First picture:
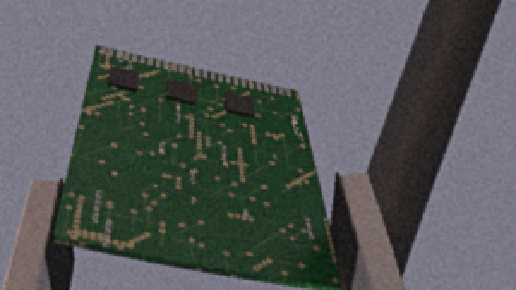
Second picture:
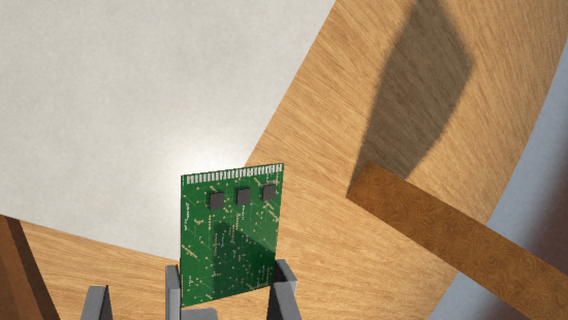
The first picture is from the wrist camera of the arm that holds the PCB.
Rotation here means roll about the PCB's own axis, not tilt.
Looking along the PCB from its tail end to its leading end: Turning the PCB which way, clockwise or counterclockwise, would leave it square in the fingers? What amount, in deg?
Counterclockwise, 15.9 degrees
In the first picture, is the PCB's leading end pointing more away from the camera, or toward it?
Away
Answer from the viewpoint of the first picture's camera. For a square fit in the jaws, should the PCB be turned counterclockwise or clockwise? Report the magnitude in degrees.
Counterclockwise, 15.9 degrees
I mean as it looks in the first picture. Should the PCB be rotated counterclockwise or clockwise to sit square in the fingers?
Counterclockwise
